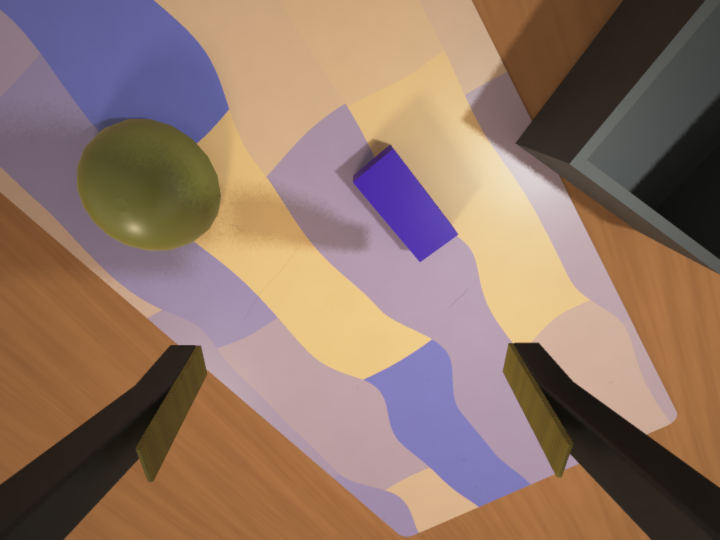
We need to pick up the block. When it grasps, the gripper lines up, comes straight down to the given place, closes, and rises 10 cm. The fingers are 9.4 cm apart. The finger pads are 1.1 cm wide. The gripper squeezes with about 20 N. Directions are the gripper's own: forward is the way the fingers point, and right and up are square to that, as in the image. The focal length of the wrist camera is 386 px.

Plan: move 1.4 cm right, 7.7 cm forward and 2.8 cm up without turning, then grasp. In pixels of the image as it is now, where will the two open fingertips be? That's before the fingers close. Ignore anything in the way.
(283, 201) and (487, 201)

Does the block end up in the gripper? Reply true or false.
true

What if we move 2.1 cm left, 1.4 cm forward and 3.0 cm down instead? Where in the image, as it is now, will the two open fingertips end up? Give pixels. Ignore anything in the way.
(176, 398) and (425, 395)

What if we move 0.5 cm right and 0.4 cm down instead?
(223, 368) and (519, 366)
